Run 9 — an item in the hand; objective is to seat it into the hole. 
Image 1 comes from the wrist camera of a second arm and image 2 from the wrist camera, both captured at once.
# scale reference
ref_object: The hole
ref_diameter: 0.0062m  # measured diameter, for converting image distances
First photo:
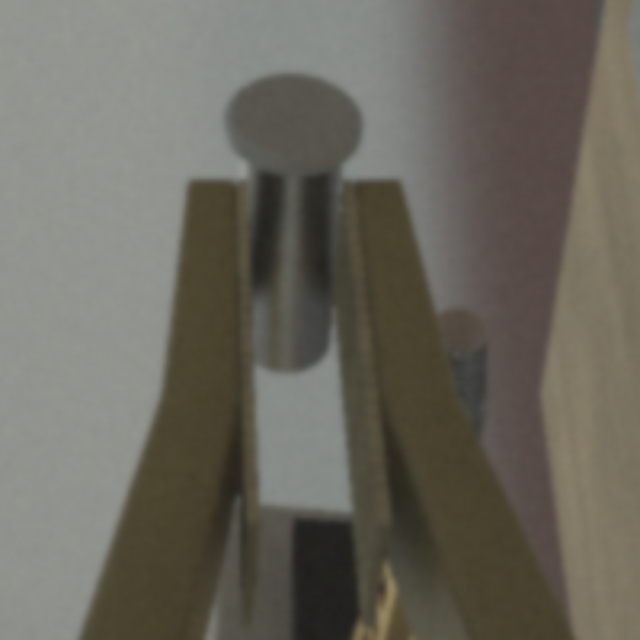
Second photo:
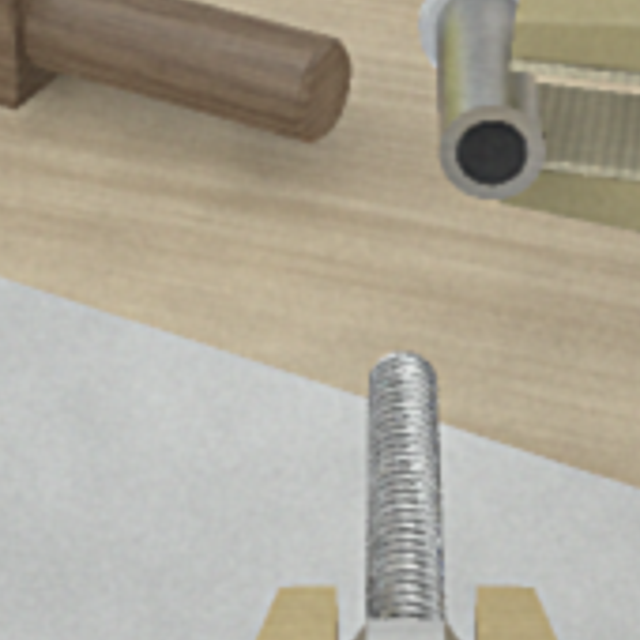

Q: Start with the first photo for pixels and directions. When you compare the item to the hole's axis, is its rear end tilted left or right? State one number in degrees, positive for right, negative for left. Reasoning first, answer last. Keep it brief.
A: Tip at (458, 328)
10 mm back along its center line: (456, 396)
If it were straight, that would be at (450, 395)
The difference has a component of 6.5 px right
At about 9.72 px/mm, that's 6.5 / 9.72 = 0.7 mm
Its rear end leans asin(0.7 / 10) = 4° that way, so its tip points left
So: 4
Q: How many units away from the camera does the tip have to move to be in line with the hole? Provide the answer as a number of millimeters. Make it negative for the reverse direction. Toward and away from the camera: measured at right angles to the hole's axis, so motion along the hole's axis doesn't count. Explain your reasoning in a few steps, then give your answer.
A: The first photo: tip at (458, 328), hole at (284, 334)
The second photo: tip at (402, 378), hole at (492, 152)
Let g be the gap along the axis, d the offset away from the first photo's camera, and s the offset to the right in the first photo
s ≈ 16.9 mm
In the first photo it looks -1.8 mm out along the axis: 0.66 g - 0.75 d + 0.07 s = -1.8
In the second photo it looks -9.1 mm across the axis (right is positive): -1.0 d + 0.03 s = -9.1
Solving: g = 6.4 mm, d = 9.6 mm
So: -9.6
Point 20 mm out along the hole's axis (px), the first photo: (278, 472)
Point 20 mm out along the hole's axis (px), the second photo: (501, 272)
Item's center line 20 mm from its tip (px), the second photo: (404, 536)
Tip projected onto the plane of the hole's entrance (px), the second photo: (402, 337)
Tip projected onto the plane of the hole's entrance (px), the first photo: (464, 282)
